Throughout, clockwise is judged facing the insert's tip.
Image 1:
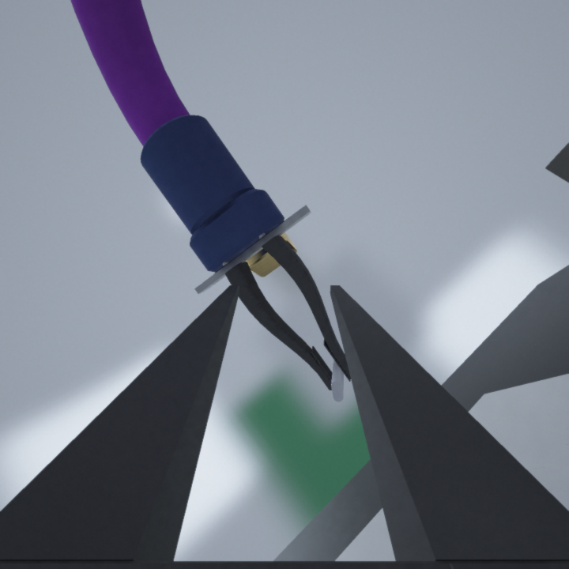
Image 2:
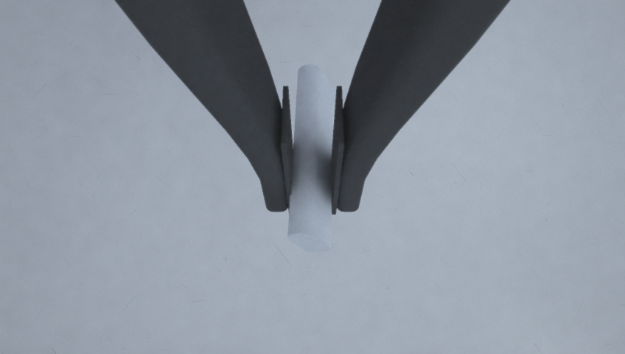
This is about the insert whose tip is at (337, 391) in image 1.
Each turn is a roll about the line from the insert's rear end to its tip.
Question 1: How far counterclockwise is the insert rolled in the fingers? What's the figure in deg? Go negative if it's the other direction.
-24
